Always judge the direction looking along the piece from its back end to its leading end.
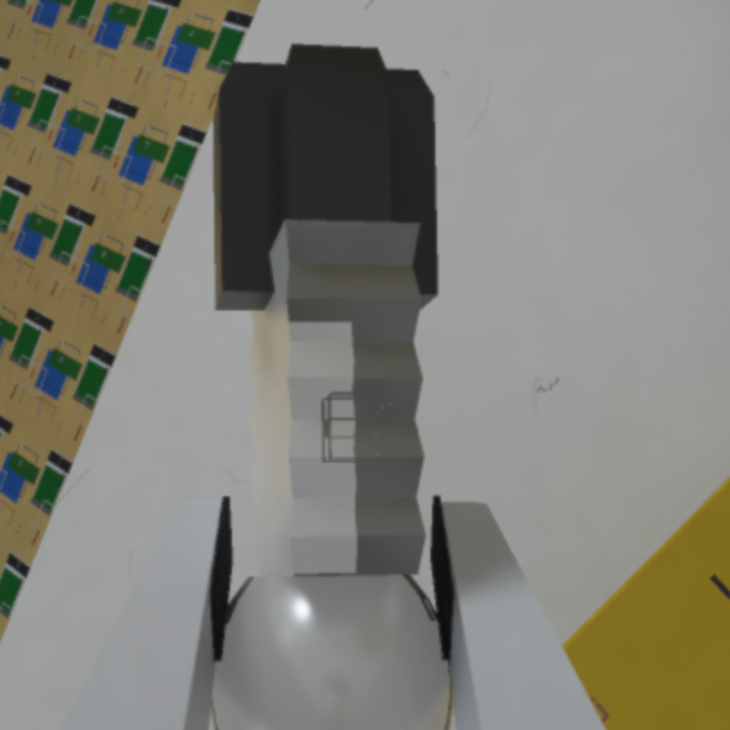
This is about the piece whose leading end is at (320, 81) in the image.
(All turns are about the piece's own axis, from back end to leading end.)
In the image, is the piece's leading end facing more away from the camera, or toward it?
Away
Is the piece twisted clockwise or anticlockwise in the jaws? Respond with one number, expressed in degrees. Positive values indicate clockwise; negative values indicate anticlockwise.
9
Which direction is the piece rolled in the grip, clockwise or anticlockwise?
Clockwise
